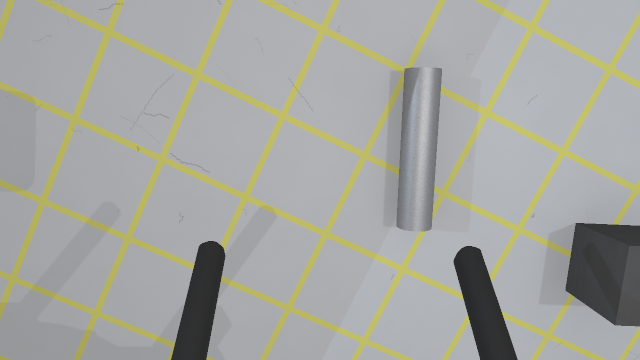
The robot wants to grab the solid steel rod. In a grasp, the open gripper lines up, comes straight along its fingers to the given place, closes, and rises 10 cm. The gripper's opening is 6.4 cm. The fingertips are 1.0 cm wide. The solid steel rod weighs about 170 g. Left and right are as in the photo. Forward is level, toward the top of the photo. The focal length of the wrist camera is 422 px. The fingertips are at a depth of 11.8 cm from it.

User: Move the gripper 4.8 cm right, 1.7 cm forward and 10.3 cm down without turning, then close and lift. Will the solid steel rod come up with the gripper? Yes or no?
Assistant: Yes
